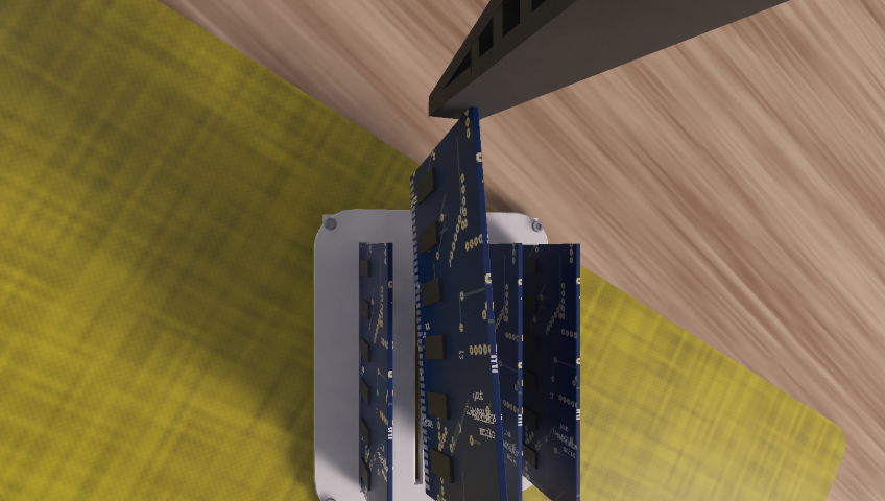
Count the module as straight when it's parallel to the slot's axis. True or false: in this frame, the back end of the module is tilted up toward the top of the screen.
True
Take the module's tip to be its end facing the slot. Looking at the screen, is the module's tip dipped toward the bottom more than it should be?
Yes
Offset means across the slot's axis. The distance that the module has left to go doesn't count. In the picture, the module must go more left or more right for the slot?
More right
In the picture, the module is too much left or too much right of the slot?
Too much left
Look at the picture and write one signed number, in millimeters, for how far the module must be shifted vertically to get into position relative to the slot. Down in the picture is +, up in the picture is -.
+20 mm
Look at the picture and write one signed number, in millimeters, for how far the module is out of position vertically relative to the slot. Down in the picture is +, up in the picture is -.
-20 mm
